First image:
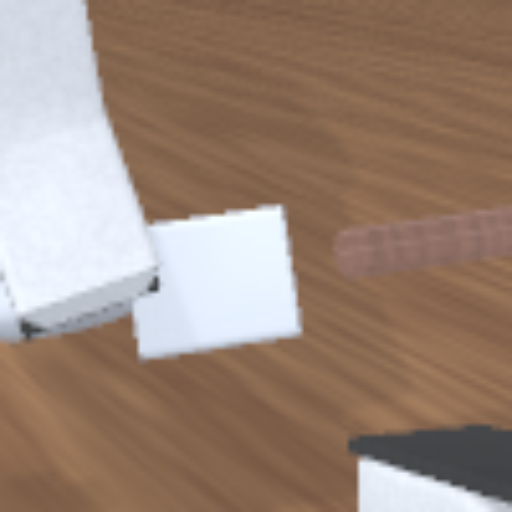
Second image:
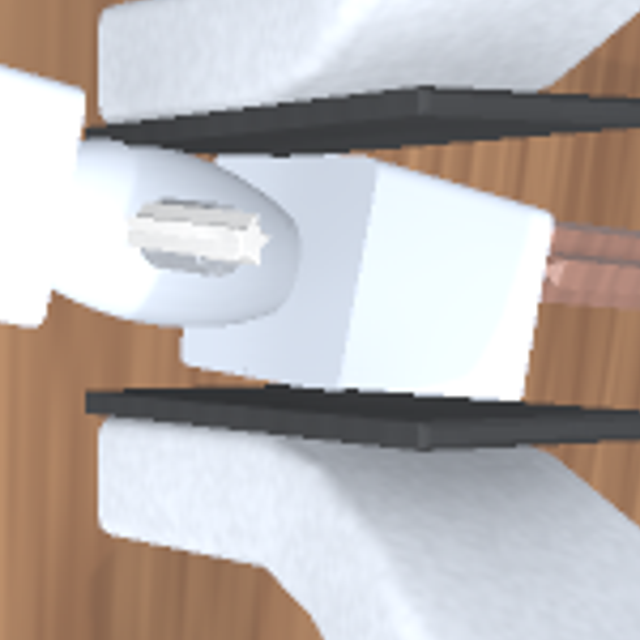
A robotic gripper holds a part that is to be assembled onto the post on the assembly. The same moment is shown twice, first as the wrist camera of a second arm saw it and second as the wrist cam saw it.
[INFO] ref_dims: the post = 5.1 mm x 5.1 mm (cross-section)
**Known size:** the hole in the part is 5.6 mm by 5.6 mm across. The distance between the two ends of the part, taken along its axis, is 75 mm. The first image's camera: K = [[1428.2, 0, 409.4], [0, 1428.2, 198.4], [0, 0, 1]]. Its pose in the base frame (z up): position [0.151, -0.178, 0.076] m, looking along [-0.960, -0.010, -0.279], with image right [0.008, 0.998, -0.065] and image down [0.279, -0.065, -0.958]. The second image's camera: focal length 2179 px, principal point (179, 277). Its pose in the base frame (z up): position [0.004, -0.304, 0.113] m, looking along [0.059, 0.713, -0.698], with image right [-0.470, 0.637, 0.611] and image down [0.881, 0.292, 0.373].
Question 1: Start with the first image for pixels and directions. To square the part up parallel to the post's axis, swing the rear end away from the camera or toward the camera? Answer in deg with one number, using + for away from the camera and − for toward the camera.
-6
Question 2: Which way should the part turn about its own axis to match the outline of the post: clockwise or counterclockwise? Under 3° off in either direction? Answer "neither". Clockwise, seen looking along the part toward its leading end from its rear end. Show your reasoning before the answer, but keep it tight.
Across its leading end, its midline runs from (280, 205) to (299, 330)
Matched to the post, that would run from (281, 208) to (297, 326)
So it's rolled about 16° counterclockwise
Final answer: Clockwise
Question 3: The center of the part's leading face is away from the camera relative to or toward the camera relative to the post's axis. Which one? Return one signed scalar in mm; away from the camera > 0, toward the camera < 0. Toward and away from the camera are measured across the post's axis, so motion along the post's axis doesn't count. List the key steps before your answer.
The first image: leading end at (289, 268), post at (336, 255)
The second image: leading end at (455, 308), post at (524, 258)
Let g be the gap along the axis, d the offset away from the first image's camera, and s the offset downward in the first image
s ≈ 0.6 mm
In the first image it looks 5.1 mm out along the axis: 0.98 g + 0.18 d = 5.1
In the second image it looks 3.6 mm across the axis (down is positive): -1.0 d + 0.03 s = 3.6
Solving: g = 5.9 mm, d = -3.6 mm
Final answer: -3.6
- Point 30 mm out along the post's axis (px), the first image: (60, 296)
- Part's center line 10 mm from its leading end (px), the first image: (196, 282)
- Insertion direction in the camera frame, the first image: [0.96, -0.13, 0.23]
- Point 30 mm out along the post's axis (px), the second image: (189, 224)
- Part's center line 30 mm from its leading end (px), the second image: (104, 223)
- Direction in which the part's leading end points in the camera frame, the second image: [0.73, 0.16, 0.67]
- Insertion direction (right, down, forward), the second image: [0.74, 0.06, 0.68]
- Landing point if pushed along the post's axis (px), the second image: (513, 312)
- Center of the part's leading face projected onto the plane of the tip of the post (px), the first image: (343, 260)
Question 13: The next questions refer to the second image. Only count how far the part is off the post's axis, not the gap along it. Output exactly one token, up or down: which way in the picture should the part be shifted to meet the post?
up
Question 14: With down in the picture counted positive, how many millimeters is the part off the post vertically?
3.6 mm
